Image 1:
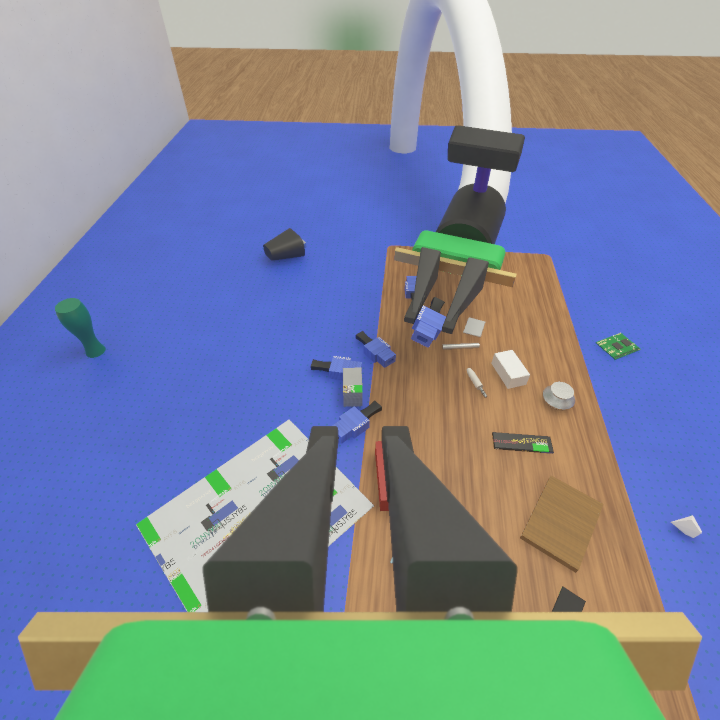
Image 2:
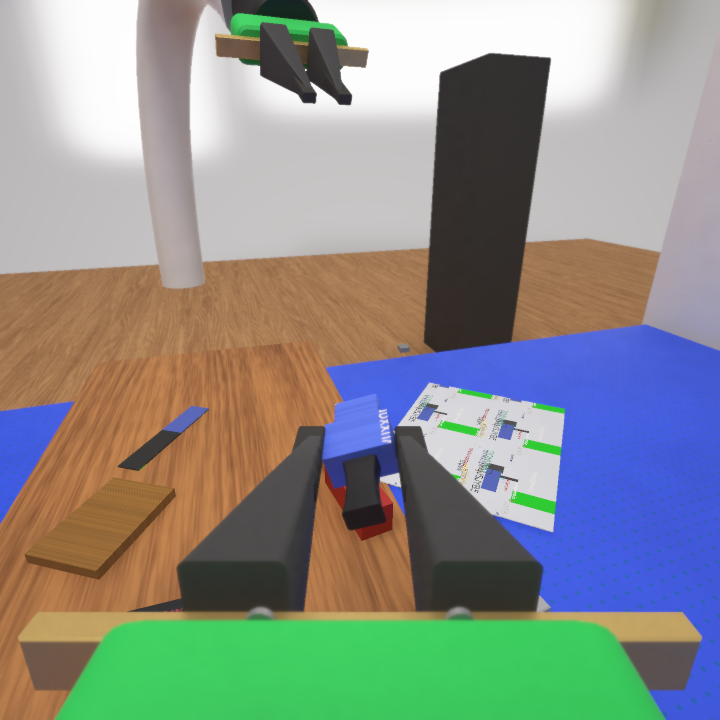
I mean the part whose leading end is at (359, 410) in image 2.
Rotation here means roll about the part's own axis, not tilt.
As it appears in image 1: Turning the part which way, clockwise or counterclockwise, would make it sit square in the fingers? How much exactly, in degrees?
16° counterclockwise
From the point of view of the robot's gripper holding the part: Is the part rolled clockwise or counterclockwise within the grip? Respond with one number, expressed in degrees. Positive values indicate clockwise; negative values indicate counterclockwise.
-16
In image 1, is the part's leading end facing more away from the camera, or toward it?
toward
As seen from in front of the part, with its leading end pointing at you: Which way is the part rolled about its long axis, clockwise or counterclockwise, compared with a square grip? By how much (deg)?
16° clockwise
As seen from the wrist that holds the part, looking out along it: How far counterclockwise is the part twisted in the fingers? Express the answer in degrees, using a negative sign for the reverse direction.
16
